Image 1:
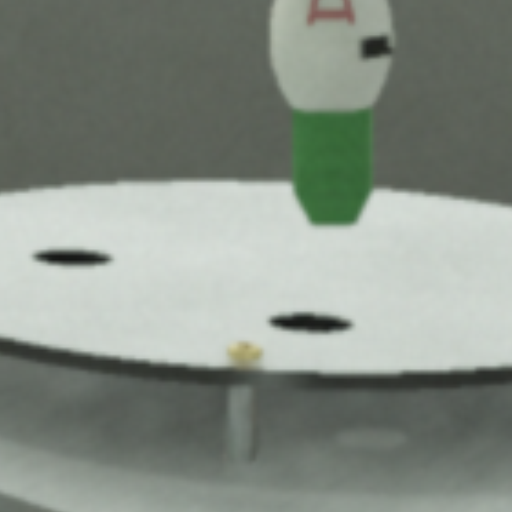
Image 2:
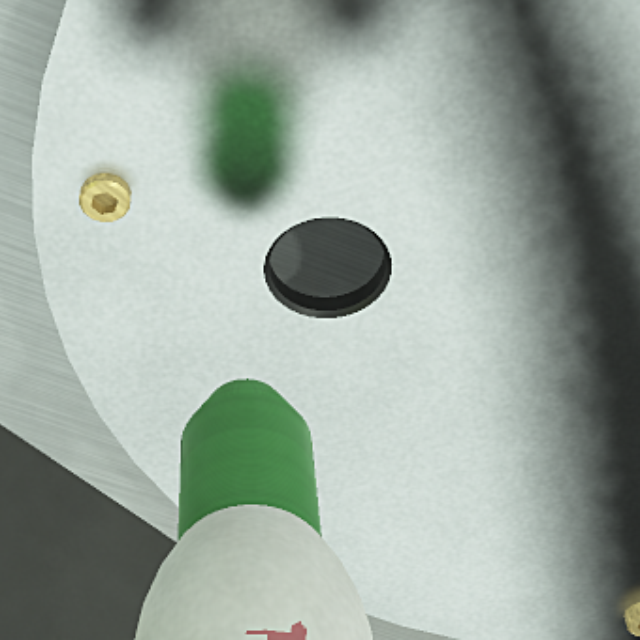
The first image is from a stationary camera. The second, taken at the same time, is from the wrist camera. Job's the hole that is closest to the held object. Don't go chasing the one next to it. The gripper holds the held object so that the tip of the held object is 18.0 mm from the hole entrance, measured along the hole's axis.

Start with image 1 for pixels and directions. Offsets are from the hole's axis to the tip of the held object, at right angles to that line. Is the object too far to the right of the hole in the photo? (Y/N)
Y

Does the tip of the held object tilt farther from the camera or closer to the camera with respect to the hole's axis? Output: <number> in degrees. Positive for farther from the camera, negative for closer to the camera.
-1

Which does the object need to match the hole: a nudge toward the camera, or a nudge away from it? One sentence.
It needs a nudge away from the camera.

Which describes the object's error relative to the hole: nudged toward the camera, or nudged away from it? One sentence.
It's nudged toward the camera.

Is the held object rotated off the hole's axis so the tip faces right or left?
right

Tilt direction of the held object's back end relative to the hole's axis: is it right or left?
left
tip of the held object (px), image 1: [333, 223]
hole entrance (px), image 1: [310, 323]
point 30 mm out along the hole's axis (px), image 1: [319, 134]
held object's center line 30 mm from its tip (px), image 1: [330, 28]
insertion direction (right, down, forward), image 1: [-0.04, 0.96, 0.27]
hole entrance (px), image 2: [327, 269]
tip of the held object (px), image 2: [245, 408]
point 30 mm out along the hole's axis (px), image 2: [347, 487]
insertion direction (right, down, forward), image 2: [0.01, -0.50, 0.87]
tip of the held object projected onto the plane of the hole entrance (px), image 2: [245, 288]
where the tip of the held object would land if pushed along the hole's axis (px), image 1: [327, 337]

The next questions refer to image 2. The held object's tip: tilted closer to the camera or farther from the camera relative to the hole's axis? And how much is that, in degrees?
farther, 3°

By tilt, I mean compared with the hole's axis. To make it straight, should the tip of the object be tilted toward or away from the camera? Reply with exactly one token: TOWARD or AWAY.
TOWARD
